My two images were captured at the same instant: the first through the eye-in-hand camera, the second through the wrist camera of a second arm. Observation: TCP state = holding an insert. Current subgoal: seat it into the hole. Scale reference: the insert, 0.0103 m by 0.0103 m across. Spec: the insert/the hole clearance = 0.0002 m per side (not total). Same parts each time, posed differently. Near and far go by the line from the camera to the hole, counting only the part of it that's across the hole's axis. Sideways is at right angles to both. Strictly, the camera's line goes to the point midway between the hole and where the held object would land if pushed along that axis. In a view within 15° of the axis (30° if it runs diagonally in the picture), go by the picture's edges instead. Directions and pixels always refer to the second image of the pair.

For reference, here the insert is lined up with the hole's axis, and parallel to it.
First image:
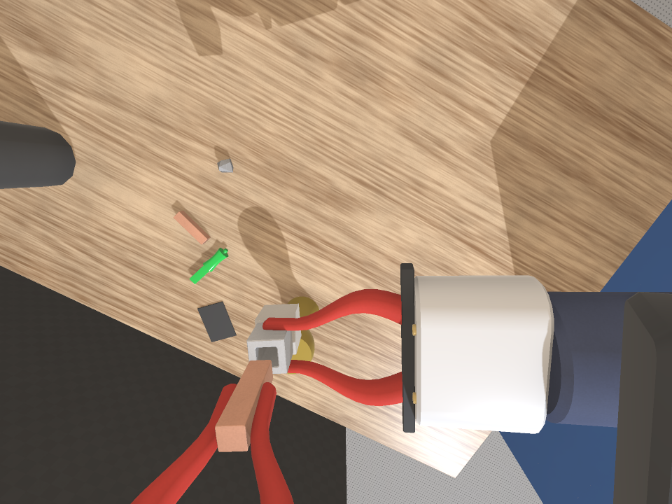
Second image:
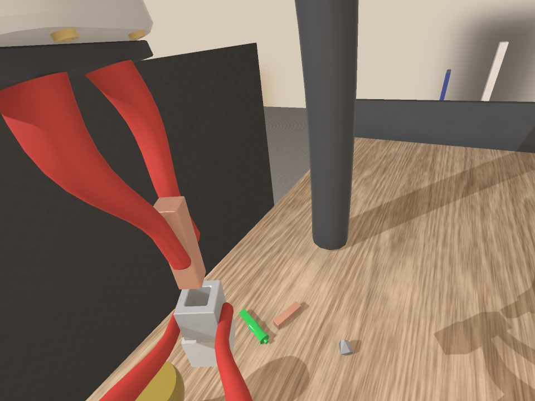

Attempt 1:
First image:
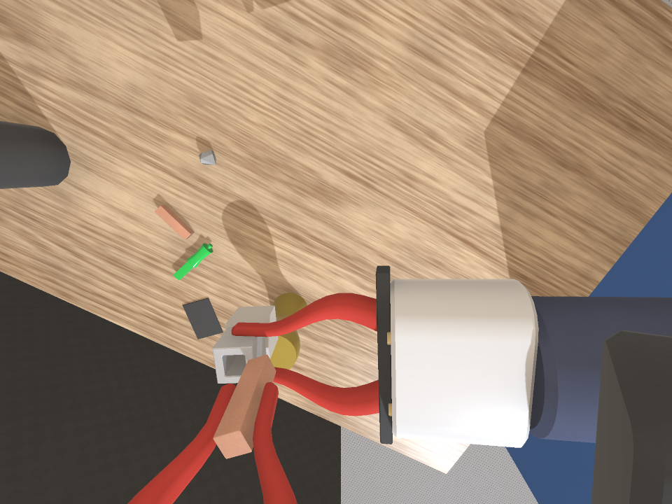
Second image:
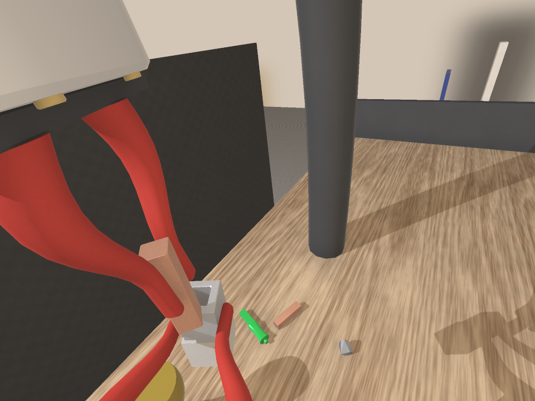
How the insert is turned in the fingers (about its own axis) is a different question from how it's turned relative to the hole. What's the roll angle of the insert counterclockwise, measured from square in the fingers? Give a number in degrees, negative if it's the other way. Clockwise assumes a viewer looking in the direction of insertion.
18
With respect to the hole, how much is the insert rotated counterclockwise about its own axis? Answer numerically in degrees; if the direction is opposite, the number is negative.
18
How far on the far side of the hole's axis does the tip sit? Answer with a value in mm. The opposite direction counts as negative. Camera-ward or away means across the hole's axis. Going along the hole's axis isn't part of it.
-11
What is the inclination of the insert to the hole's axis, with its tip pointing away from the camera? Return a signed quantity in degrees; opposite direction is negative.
-3
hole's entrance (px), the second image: (198, 295)
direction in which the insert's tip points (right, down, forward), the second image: [0.16, 0.84, 0.52]
